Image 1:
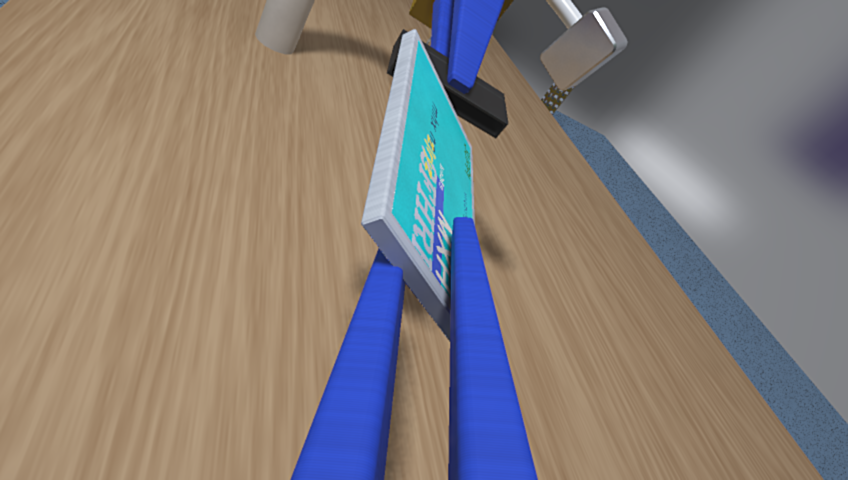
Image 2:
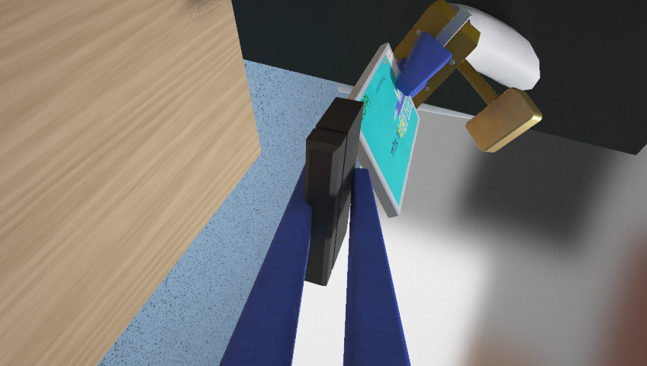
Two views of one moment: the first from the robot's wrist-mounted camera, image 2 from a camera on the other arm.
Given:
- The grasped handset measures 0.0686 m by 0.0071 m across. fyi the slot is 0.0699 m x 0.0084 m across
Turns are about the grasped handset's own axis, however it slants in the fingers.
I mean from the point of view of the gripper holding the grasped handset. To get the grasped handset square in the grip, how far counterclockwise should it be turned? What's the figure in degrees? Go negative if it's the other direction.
-28
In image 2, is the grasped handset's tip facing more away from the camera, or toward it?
toward
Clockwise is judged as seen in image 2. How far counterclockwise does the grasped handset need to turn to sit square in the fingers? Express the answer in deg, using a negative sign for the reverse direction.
28
